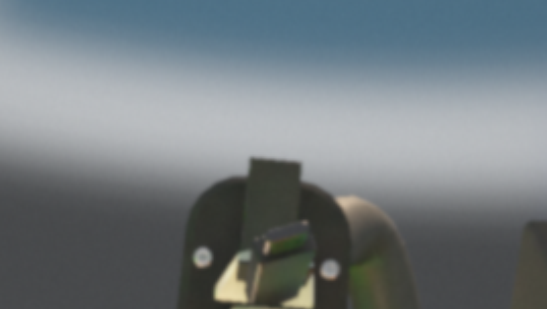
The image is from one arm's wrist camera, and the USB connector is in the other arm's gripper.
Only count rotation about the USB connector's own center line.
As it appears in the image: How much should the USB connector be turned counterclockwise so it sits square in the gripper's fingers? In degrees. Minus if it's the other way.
-22
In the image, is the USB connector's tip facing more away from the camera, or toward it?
toward
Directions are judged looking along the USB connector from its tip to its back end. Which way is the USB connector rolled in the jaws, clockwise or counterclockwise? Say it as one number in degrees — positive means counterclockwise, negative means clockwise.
+22
